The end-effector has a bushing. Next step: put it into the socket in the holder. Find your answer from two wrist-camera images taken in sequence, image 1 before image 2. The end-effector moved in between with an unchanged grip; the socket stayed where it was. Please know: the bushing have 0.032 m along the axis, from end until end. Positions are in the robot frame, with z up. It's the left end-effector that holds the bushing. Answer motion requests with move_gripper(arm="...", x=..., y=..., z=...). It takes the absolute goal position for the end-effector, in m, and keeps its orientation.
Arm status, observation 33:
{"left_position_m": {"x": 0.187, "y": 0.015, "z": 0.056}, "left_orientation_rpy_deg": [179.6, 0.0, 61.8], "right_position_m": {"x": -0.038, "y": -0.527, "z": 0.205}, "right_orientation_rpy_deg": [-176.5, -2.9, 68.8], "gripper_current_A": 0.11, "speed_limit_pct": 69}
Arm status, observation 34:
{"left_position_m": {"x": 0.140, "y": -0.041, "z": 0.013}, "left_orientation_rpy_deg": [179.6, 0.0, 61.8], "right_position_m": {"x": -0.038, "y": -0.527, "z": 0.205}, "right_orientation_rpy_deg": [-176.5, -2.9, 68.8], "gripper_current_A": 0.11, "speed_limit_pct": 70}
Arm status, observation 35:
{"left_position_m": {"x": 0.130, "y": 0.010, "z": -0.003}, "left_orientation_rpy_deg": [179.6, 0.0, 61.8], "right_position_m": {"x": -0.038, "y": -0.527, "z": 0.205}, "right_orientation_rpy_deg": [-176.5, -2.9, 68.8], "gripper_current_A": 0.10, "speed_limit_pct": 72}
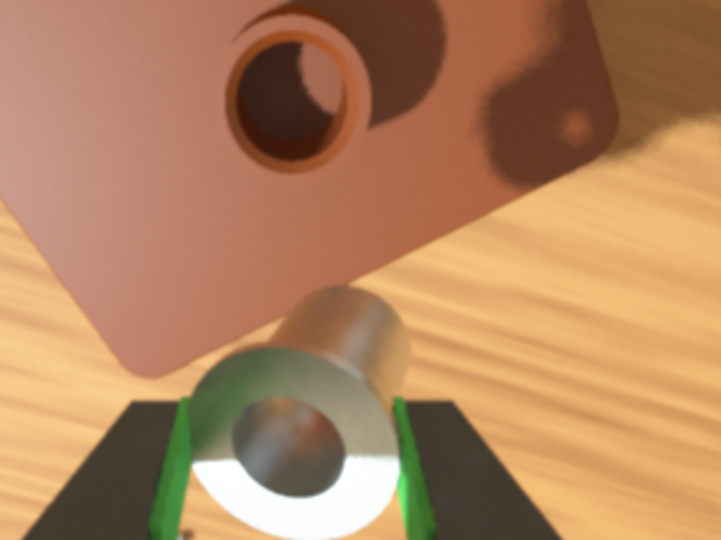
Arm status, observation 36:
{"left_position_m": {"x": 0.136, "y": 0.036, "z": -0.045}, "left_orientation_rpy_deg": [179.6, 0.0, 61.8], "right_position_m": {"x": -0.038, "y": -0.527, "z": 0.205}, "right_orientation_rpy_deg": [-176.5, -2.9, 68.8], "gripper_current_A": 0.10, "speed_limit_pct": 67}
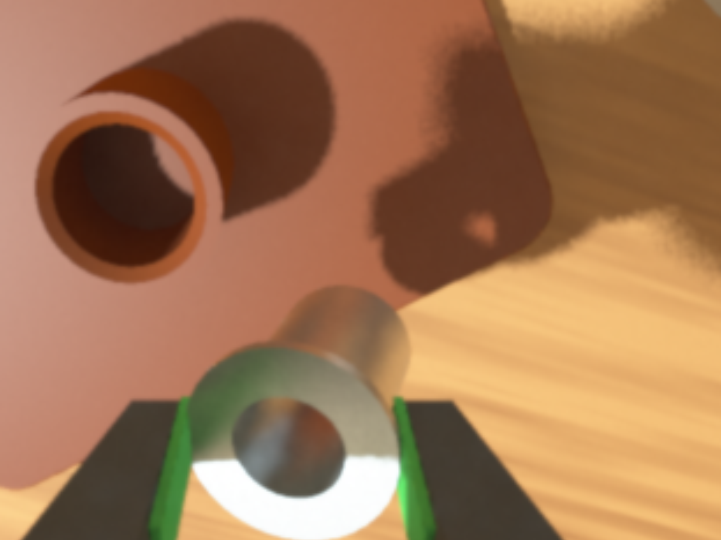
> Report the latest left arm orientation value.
[179.6, 0.0, 61.8]
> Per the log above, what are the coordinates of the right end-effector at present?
{"x": -0.038, "y": -0.527, "z": 0.205}
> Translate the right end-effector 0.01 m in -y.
move_gripper(arm="right", x=-0.038, y=-0.537, z=0.205)
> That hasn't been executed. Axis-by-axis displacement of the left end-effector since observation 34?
{"x": -0.004, "y": 0.077, "z": -0.058}
